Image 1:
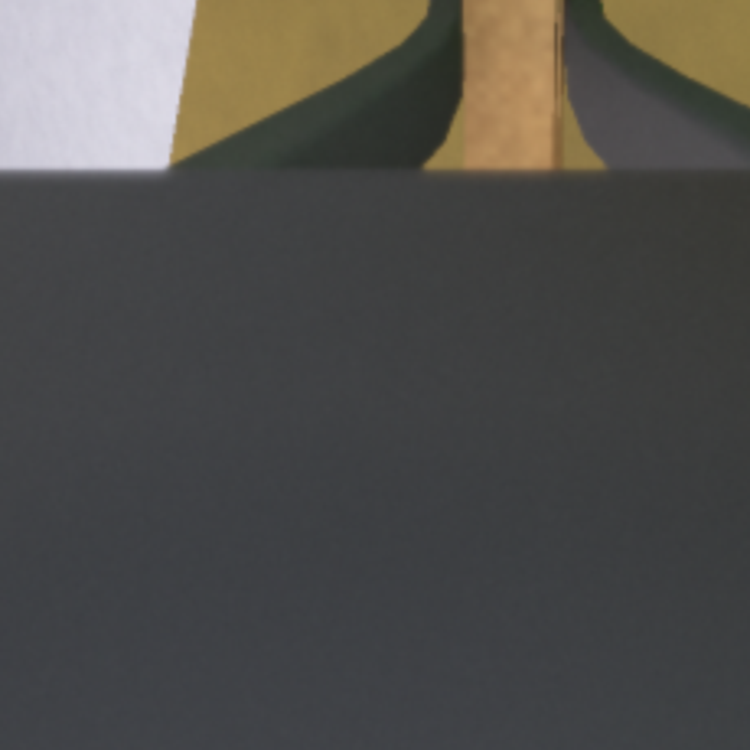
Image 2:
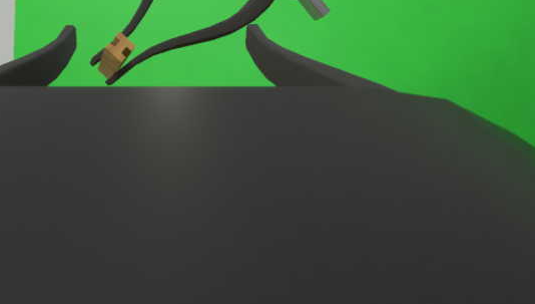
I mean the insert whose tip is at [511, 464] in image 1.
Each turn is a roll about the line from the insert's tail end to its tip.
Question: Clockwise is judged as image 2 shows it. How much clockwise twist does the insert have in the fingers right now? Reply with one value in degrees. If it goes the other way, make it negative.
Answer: -8
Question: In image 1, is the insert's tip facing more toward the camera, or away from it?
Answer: Away
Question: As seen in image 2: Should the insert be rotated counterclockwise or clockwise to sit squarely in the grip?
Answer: Clockwise
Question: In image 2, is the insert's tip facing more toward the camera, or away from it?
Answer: Toward
